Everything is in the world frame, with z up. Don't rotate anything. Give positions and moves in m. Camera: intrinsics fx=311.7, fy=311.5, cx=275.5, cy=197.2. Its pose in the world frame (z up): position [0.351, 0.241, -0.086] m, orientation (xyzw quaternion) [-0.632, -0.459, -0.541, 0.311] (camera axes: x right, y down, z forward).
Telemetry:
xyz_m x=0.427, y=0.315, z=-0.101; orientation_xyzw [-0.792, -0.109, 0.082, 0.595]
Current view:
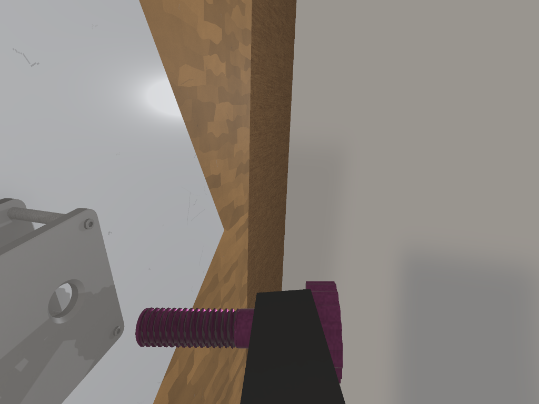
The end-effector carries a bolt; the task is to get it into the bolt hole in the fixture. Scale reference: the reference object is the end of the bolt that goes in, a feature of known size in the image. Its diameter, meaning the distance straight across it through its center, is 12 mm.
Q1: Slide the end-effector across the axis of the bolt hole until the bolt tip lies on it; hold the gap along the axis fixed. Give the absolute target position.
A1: x=0.430, y=0.321, z=-0.101
